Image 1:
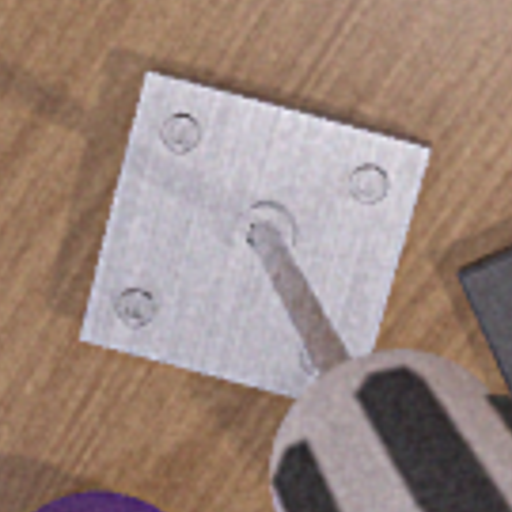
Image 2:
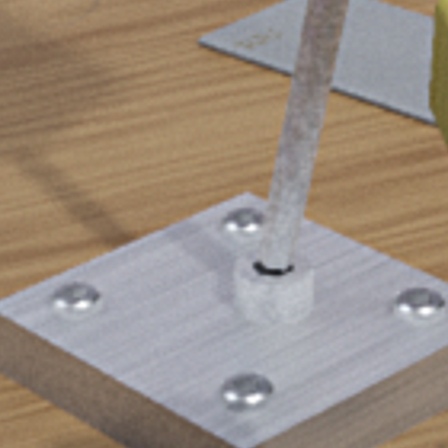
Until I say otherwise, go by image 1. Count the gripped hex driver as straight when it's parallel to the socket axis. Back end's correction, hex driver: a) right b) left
b
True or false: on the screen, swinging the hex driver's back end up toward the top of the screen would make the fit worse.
False
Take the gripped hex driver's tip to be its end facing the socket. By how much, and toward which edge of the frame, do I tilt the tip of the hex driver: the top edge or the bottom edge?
4.0° toward the bottom edge
